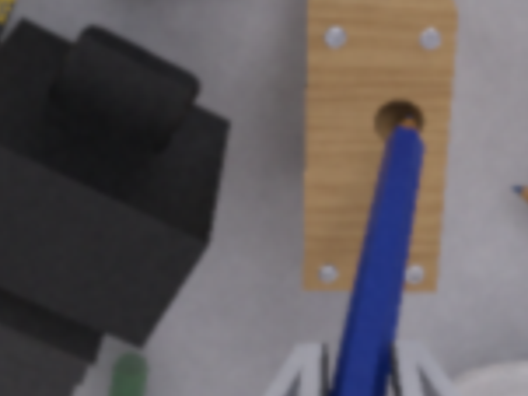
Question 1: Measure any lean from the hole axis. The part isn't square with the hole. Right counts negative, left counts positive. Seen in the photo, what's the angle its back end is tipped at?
11°
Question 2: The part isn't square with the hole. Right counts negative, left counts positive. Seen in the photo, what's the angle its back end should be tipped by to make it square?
-11°
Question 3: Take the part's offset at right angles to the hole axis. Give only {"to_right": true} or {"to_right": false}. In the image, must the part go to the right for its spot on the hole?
{"to_right": false}
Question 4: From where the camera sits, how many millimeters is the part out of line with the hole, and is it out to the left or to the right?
2.5 mm, to the right
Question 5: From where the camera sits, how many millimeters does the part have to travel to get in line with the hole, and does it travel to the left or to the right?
2.5 mm, to the left
